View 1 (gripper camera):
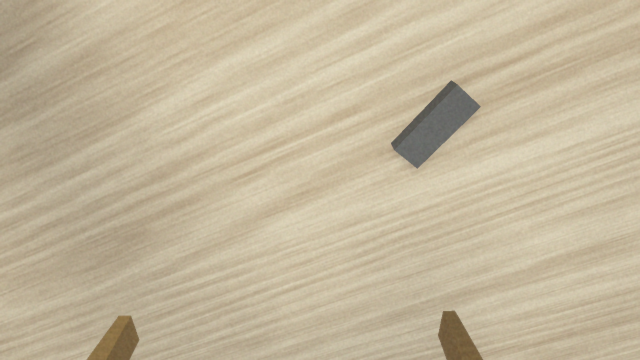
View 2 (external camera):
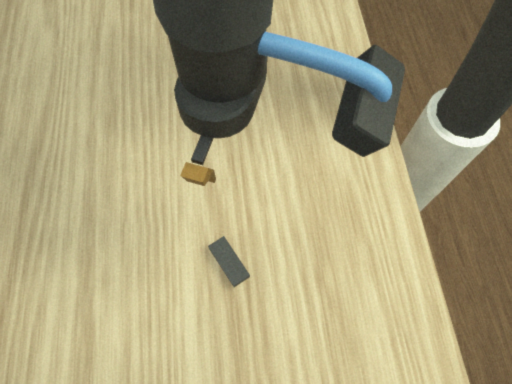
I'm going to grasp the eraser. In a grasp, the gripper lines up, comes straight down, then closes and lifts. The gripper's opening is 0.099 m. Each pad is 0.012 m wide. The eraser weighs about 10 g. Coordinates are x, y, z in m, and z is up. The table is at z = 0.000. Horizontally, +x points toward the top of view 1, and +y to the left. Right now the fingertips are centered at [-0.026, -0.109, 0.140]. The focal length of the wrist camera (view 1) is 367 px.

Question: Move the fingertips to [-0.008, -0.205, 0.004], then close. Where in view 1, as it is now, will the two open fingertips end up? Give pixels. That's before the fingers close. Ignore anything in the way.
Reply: [374, 128] and [530, 127]

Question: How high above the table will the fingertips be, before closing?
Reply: 0.004 m

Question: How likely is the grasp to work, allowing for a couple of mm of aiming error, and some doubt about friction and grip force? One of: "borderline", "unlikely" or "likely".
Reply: likely
